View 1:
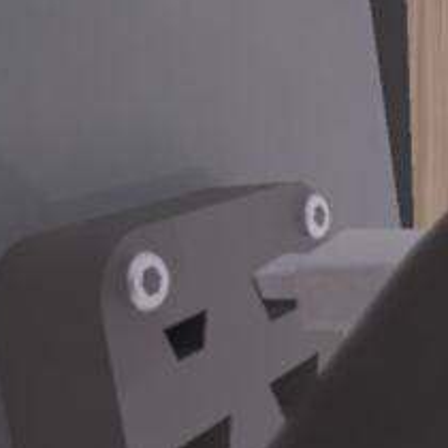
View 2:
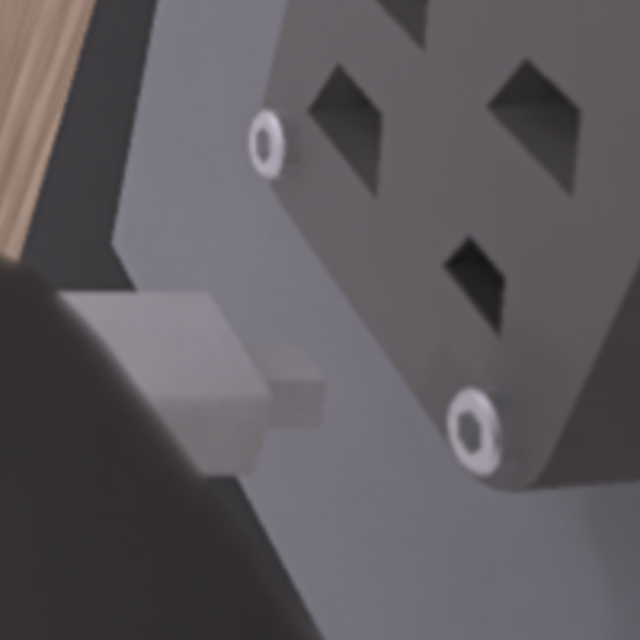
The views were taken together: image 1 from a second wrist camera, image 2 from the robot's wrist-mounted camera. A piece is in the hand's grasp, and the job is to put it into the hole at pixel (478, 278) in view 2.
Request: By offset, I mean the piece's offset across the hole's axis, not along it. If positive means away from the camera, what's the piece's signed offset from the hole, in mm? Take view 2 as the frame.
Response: +3.0 mm
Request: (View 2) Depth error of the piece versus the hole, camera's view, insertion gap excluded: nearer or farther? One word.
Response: farther
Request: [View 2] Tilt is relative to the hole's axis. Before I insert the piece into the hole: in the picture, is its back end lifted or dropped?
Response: Lifted
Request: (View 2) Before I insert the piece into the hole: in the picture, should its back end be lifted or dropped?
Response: Dropped
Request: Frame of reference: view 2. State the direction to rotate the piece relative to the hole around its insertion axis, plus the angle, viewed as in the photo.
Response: clockwise, 5°
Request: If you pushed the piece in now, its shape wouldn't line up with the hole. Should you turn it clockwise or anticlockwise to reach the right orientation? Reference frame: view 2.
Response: Turn it clockwise.
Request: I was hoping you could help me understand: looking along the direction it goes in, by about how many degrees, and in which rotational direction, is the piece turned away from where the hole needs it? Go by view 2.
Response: 5° counterclockwise
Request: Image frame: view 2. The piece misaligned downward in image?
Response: Yes
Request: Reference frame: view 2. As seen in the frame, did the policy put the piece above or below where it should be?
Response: Below
